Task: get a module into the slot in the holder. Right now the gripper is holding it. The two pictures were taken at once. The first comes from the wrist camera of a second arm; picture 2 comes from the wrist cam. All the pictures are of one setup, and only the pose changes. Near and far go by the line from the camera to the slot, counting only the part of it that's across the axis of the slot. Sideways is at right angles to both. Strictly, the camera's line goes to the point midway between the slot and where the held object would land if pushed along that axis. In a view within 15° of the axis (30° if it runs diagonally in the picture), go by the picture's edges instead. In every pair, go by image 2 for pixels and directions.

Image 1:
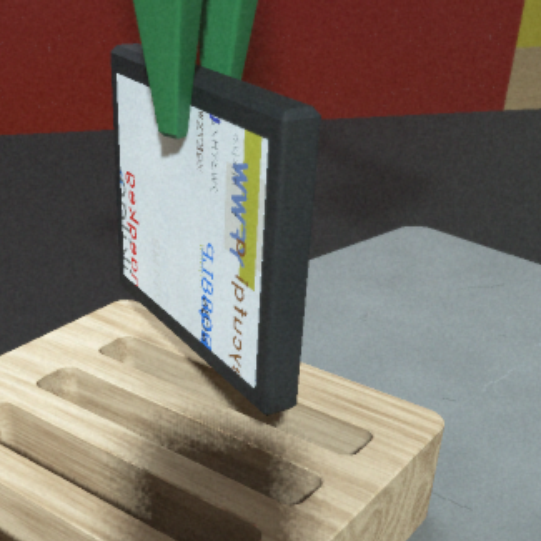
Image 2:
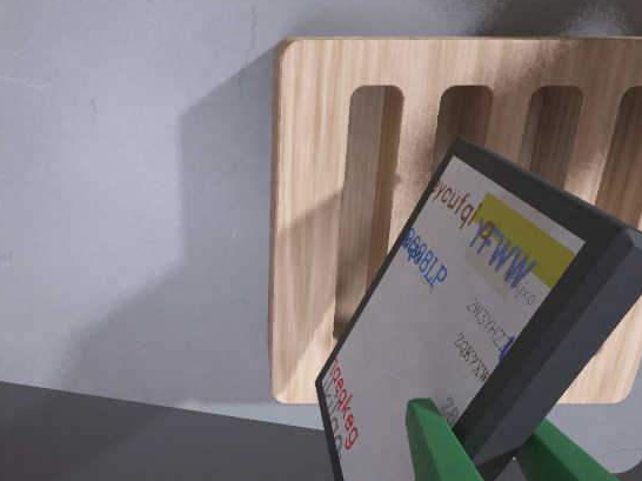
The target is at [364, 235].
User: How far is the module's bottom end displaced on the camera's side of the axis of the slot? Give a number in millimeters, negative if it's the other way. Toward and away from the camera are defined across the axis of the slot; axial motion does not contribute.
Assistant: -6.2
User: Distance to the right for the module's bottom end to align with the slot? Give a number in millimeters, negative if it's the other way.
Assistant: -1.0
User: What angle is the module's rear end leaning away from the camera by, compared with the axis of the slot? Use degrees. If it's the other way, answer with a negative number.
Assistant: 0.0
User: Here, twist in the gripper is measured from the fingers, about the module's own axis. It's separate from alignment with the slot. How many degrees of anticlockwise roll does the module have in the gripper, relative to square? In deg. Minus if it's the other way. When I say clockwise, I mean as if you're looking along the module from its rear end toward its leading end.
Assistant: -23.1

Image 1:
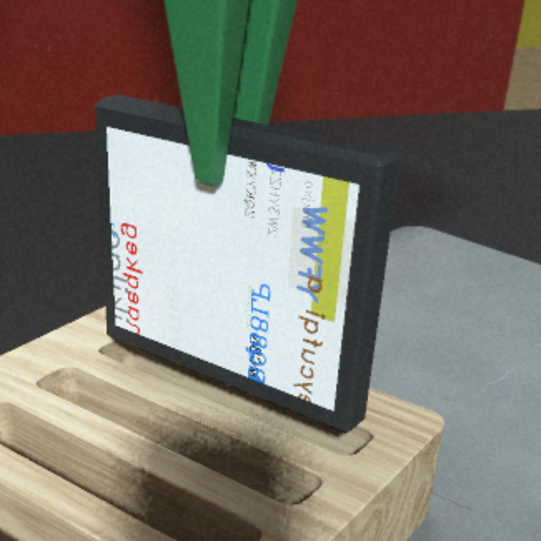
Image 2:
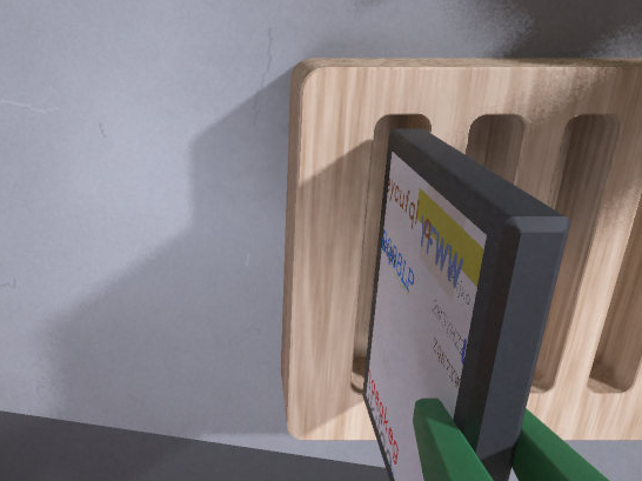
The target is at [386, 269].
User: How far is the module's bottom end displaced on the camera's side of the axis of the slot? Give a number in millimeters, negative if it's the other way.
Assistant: 0.0
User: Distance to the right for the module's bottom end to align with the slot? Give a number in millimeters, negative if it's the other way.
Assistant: 0.0
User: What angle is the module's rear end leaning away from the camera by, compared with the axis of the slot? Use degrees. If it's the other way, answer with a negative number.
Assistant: 0.0
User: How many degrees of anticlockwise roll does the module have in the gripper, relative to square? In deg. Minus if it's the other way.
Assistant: 0.0

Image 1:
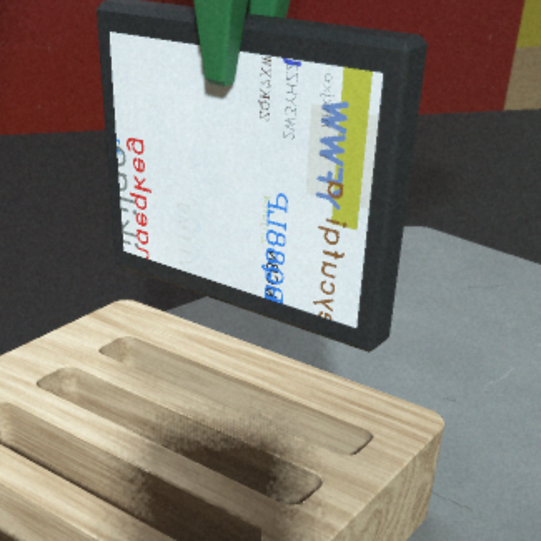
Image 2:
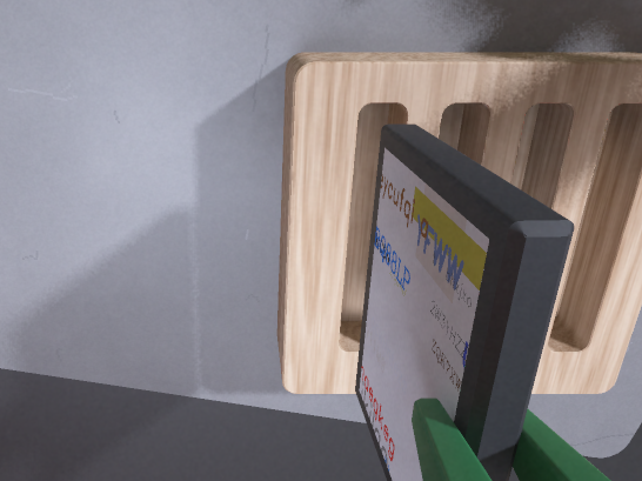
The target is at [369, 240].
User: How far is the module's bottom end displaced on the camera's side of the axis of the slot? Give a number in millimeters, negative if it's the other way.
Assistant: +2.6
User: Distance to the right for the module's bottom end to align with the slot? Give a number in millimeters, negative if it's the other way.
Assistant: +0.8
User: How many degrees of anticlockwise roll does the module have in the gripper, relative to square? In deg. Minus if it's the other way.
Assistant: +0.1

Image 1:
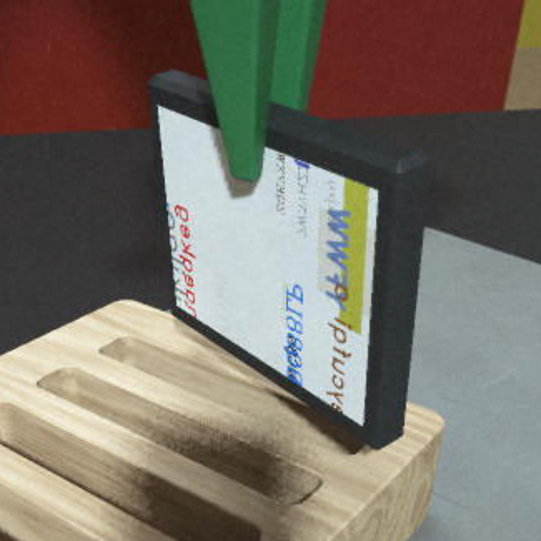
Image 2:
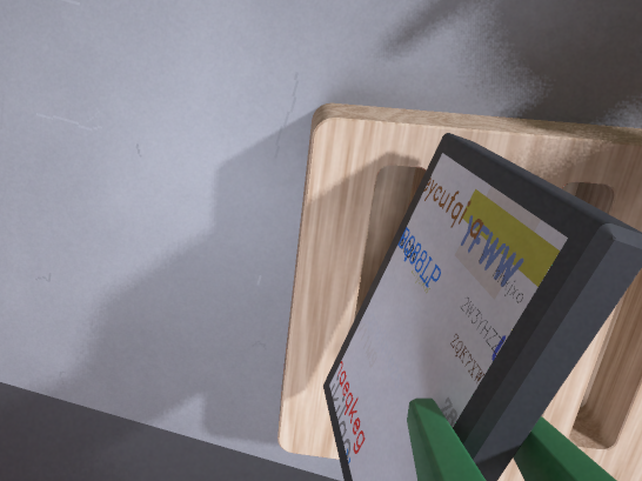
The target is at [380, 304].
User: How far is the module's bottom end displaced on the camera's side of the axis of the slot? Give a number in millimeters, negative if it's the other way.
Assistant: +11.3
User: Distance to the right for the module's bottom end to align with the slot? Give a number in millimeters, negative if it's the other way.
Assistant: -4.3
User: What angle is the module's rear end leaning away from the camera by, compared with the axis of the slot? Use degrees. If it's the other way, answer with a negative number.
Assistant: +3.0
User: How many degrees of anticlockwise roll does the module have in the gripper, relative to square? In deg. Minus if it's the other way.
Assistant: -18.8
